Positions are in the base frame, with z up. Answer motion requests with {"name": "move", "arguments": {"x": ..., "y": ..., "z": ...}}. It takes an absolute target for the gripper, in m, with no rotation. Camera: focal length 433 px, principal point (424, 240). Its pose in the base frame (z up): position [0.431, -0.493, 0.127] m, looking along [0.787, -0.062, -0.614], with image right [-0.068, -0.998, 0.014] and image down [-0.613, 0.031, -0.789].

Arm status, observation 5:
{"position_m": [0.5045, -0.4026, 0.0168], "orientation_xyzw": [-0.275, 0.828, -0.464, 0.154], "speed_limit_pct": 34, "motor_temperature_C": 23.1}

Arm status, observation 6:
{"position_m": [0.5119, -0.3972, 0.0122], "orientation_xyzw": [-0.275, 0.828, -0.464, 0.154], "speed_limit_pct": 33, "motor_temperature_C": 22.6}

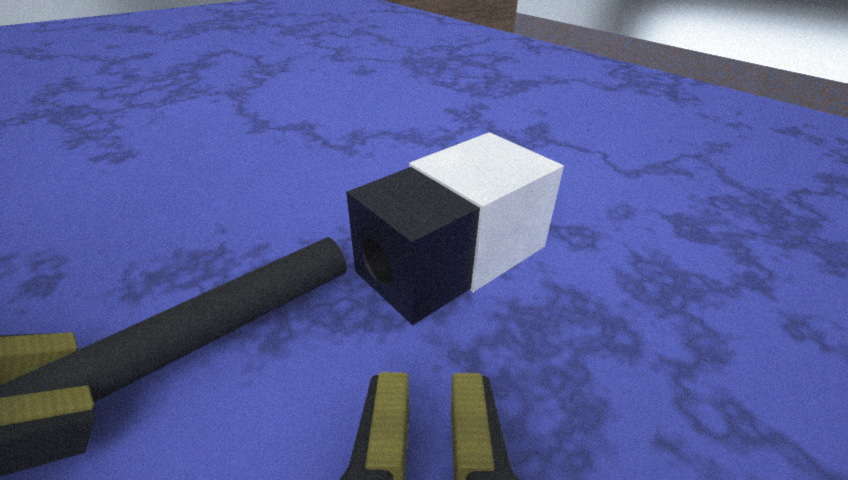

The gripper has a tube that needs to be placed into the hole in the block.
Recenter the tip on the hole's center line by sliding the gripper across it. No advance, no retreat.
{"name": "move", "arguments": {"x": 0.4992, "y": -0.4066, "z": 0.0145}}

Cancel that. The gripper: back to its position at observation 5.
{"name": "move", "arguments": {"x": 0.5045, "y": -0.4026, "z": 0.0168}}

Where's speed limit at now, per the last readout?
33%
